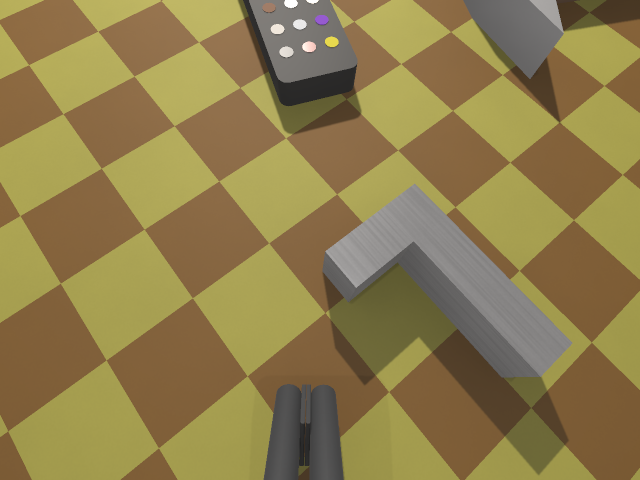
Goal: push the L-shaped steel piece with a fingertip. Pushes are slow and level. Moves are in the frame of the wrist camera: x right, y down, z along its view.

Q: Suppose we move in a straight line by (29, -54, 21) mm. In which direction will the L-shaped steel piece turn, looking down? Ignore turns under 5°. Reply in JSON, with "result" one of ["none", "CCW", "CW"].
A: {"result": "CW"}

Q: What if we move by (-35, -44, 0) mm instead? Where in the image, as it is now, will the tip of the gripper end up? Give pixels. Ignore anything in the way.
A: (212, 285)
